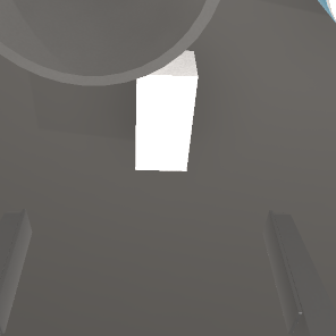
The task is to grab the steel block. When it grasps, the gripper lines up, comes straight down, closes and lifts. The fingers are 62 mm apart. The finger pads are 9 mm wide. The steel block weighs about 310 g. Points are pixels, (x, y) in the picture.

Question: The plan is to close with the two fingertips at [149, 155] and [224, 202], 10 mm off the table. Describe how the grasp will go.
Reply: A finger hits the steel block on the way in.
